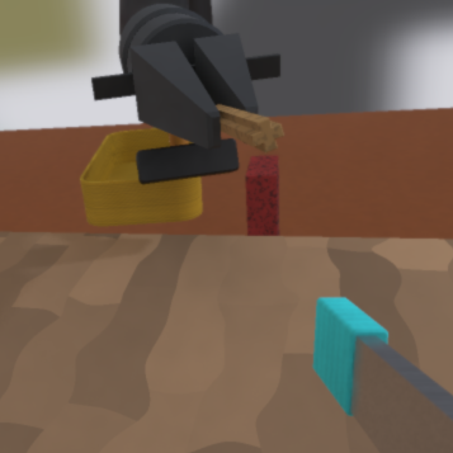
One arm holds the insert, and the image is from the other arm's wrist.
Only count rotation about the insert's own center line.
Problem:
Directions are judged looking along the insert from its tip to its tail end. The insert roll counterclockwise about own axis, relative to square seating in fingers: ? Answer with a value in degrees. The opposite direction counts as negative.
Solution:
13.2
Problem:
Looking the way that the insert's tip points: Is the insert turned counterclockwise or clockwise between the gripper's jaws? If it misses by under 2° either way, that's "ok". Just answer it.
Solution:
clockwise
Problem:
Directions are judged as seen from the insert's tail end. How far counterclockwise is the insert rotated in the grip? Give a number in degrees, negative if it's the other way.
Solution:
-13.2
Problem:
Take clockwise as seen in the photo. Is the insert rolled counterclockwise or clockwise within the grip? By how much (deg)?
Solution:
counterclockwise, 13.2°
